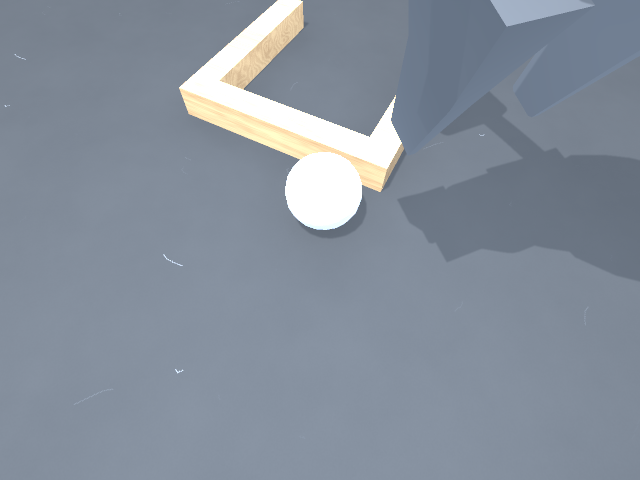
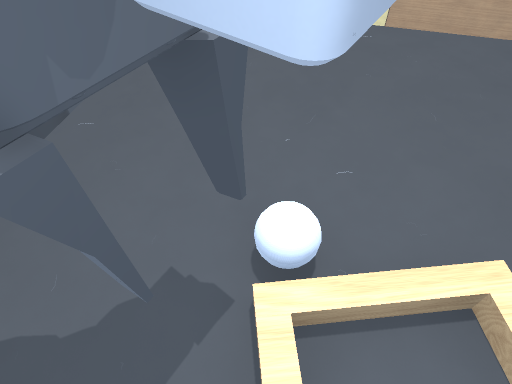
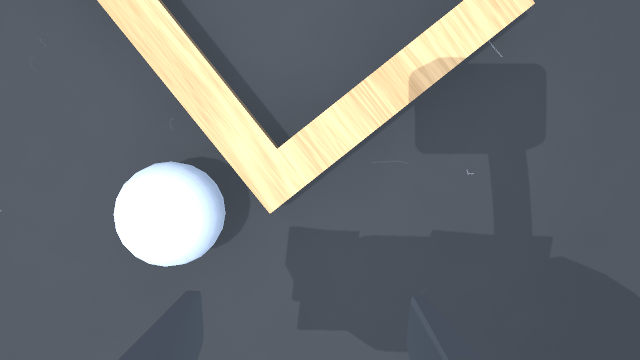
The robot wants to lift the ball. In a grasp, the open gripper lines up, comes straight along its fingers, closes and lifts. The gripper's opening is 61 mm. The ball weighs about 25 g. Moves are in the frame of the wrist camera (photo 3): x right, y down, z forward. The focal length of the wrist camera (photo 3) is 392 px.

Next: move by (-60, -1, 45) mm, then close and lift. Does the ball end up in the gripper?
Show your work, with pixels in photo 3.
Open fingertips: (87, 273) and (237, 277)
Their height above the table: 26 mm
Way in: clear.
The fingers overlap it by 5 mm from their tips.
They only catch its edge, so the first finger pushes it aside.
Answer: No

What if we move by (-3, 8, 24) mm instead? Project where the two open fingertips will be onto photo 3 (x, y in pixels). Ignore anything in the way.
(215, 312) and (385, 316)

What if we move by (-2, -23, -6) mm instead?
(188, 240) and (406, 245)

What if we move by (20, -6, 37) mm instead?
(281, 265) and (437, 269)

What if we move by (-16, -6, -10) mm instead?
(131, 306) and (358, 311)

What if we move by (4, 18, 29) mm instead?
(236, 334) and (400, 338)

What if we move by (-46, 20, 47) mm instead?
(126, 323) and (273, 327)
